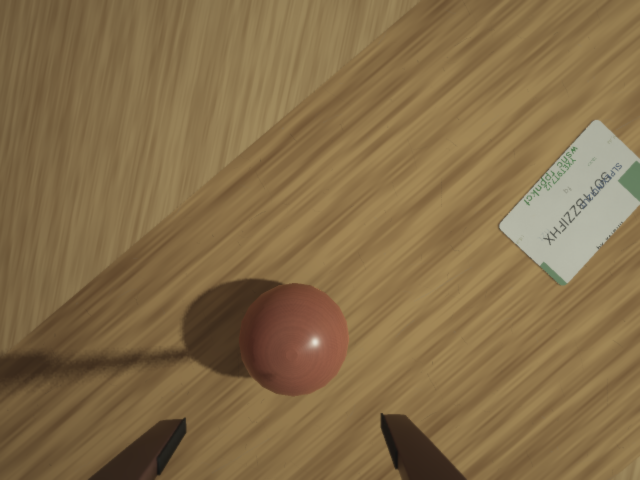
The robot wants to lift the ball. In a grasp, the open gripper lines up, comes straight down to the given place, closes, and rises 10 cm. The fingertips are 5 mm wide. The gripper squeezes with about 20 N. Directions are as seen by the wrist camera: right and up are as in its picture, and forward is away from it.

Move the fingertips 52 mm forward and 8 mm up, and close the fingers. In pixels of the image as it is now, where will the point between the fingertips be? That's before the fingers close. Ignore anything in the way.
[294, 352]

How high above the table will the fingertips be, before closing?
47 mm

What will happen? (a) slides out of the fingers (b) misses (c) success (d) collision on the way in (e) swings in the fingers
a

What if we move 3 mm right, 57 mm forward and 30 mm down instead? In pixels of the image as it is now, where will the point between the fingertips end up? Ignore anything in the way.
[301, 428]

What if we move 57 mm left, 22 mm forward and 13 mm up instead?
[142, 362]

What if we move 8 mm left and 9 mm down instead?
[259, 451]

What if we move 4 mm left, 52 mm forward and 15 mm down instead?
[286, 402]
